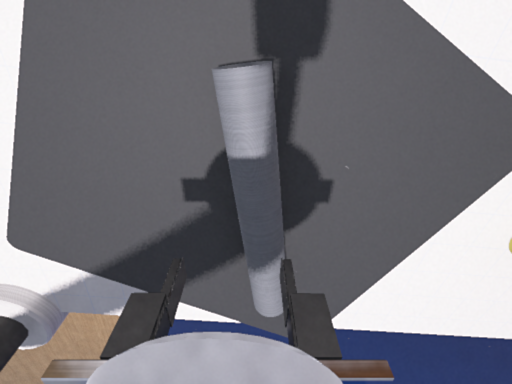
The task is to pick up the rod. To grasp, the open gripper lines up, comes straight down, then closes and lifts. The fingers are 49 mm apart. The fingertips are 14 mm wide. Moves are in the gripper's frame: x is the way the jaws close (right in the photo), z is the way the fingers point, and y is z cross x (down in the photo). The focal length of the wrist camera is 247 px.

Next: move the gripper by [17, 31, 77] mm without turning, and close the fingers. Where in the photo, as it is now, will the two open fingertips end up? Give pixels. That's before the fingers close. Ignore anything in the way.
[232, 222] and [290, 222]

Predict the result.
It's held firmly, and lifts cleanly.
